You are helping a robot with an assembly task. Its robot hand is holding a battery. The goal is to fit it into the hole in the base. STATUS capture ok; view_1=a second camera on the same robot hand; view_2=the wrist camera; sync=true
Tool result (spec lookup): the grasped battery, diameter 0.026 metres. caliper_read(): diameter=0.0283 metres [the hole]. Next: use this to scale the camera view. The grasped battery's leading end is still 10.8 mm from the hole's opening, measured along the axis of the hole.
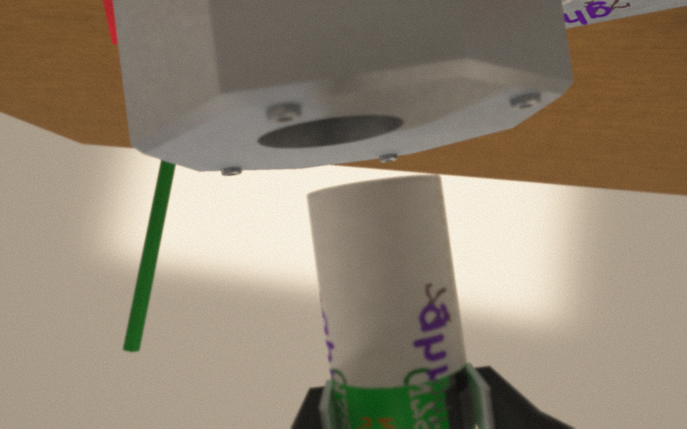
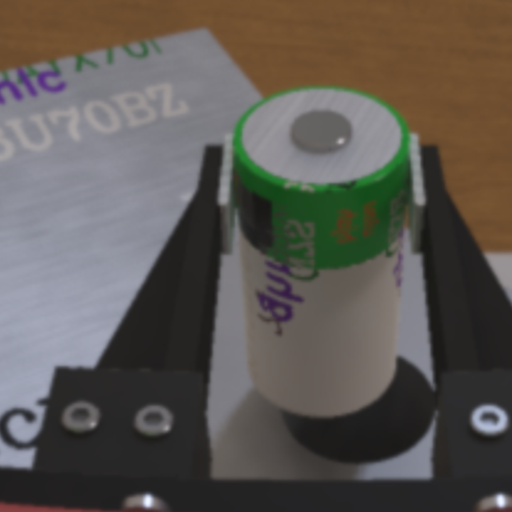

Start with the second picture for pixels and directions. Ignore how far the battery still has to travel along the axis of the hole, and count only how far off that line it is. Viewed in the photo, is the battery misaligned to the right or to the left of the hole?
Left

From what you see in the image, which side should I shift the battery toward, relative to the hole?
The right

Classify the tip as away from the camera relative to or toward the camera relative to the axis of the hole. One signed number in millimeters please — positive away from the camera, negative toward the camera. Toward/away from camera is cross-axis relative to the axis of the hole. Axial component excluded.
0.5

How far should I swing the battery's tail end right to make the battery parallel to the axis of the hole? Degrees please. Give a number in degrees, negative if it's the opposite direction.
0

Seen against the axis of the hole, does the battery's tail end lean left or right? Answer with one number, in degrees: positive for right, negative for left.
0
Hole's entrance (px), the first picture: [331, 133]
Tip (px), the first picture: [372, 184]
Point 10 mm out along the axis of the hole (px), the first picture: [337, 184]
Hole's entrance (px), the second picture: [358, 402]
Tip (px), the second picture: [321, 361]
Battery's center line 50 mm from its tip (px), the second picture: [321, 133]
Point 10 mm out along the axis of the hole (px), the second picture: [359, 367]
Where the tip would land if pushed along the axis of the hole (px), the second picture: [321, 400]
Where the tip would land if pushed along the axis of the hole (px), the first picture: [365, 129]

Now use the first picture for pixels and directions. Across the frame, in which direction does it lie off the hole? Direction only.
right

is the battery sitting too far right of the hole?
yes

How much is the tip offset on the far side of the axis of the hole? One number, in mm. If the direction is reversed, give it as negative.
0.7
